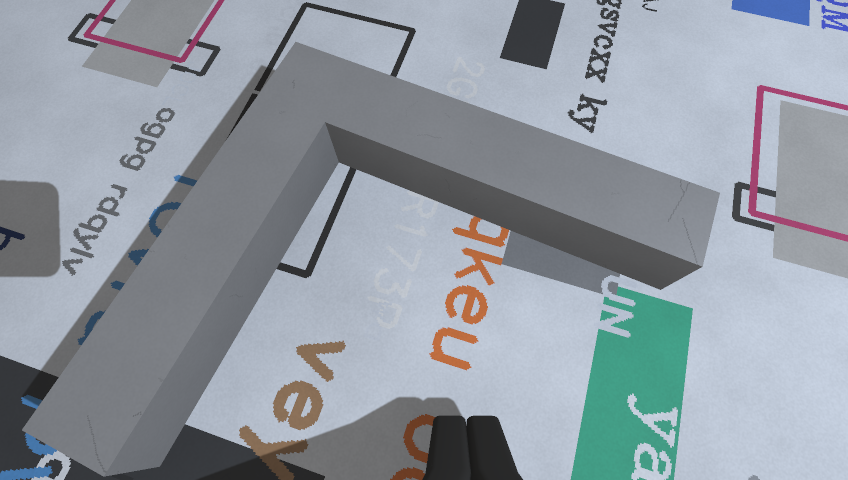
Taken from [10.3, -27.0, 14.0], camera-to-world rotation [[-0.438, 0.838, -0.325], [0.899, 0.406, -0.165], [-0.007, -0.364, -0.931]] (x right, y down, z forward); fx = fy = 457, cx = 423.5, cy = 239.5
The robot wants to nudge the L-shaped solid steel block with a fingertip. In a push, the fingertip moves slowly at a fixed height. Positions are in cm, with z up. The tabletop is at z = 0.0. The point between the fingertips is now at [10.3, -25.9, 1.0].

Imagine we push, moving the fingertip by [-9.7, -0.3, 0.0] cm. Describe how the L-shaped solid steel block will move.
It slides, and turns counterclockwise by about 25° (seen from above).

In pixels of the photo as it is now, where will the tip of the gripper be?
[578, 145]

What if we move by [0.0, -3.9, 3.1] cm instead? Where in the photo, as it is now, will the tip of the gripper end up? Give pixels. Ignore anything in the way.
[307, 353]
